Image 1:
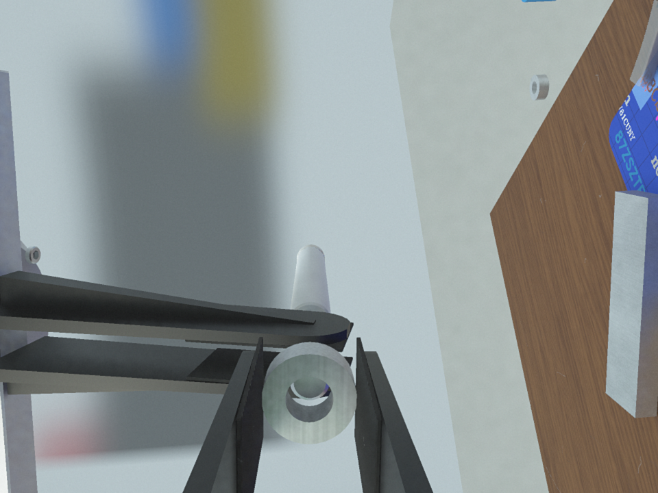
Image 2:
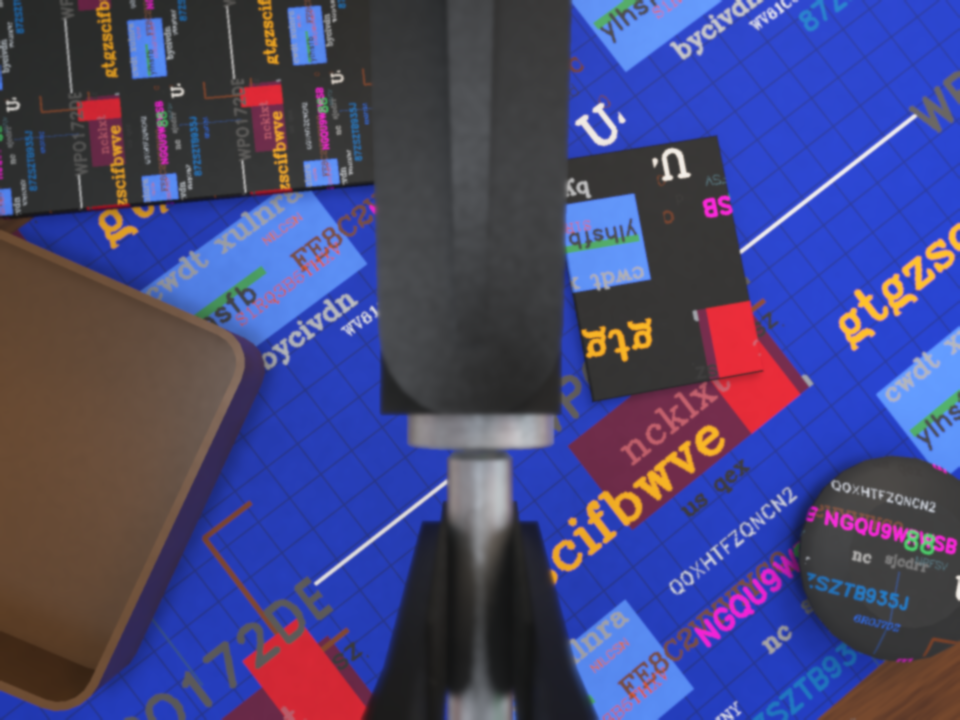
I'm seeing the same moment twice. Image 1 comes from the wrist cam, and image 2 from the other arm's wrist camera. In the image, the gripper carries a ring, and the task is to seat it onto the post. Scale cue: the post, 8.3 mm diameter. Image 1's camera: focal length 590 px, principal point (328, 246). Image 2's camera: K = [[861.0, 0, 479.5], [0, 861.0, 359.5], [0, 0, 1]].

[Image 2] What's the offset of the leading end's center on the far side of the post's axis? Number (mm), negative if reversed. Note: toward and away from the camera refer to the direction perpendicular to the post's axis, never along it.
0.0
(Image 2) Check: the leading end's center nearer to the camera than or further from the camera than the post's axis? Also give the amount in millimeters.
0.0 mm
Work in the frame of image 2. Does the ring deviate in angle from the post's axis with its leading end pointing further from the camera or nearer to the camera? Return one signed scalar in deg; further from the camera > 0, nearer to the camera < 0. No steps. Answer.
0
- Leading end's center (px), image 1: (309, 384)
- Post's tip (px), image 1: (309, 382)
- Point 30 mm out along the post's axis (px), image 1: (309, 457)
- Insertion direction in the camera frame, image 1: [-0.03, -0.16, 0.99]
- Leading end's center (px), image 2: (480, 445)
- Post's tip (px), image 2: (479, 451)
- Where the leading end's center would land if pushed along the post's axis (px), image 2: (480, 451)
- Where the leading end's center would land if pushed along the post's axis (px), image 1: (309, 383)
